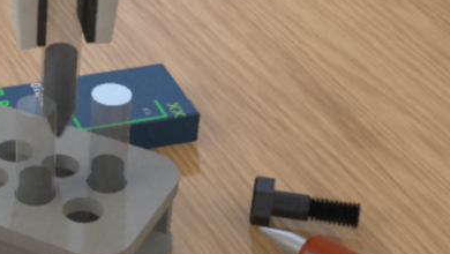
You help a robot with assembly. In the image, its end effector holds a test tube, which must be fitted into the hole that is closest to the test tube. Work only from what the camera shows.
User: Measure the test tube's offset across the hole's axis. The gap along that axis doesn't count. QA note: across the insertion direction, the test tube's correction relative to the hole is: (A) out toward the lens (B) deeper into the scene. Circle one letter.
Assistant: A
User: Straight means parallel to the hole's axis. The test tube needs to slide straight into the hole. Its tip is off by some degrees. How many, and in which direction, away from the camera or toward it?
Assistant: 6 degrees, away from the camera.
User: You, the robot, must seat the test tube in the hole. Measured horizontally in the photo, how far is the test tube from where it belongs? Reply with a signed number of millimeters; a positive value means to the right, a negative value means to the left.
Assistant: -1 mm
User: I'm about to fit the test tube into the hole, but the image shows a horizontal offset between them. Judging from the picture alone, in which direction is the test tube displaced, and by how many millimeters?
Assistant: Left, 1 mm.
